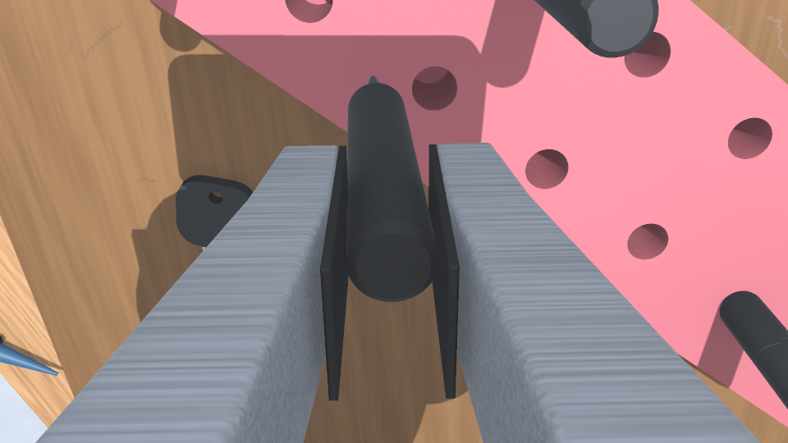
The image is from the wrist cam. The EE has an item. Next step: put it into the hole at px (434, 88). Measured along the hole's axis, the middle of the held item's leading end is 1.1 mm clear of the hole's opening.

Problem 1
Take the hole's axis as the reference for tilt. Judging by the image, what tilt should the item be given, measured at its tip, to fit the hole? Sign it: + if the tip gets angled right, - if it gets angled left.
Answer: 2°

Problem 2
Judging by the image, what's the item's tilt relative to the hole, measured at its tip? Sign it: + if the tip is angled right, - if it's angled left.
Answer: -2°

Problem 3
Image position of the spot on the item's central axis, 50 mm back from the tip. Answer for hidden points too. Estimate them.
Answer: (382, 169)

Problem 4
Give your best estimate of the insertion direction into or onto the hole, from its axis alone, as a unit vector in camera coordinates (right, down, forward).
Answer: [-0.01, -0.45, 0.90]

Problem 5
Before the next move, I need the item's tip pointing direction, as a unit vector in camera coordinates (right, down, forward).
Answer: [-0.05, -0.44, 0.90]

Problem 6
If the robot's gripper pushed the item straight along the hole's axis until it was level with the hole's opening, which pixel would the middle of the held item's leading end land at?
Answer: (373, 77)

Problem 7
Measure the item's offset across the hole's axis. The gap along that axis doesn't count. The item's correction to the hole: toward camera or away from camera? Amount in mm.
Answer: Away from camera, 3.7 mm.

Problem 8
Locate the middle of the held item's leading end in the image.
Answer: (373, 78)

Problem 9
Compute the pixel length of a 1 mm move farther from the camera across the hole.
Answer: 4.7
